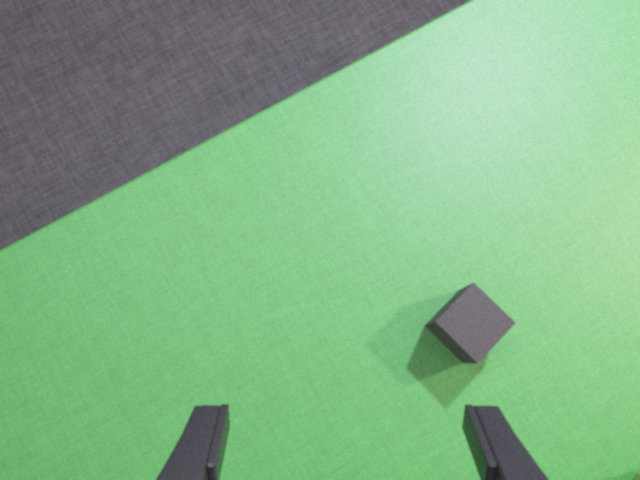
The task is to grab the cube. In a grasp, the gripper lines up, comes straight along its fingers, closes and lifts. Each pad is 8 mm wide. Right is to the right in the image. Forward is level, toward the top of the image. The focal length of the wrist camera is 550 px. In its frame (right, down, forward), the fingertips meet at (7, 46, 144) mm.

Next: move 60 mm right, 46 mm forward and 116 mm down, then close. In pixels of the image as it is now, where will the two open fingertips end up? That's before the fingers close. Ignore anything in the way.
(392, 293) and (517, 294)

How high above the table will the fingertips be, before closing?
24 mm

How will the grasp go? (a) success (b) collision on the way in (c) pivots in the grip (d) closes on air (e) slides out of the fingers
e

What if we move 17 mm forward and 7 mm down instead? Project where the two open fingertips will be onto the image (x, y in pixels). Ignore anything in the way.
(235, 350) and (452, 351)

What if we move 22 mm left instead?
(145, 415) and (379, 415)

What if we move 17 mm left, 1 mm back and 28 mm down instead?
(187, 408) and (384, 408)

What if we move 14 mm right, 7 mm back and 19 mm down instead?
(286, 434) and (495, 434)

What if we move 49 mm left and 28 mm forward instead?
(51, 308) and (277, 309)

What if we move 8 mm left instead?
(197, 414) and (430, 415)

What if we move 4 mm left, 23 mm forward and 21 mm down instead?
(231, 330) and (428, 331)
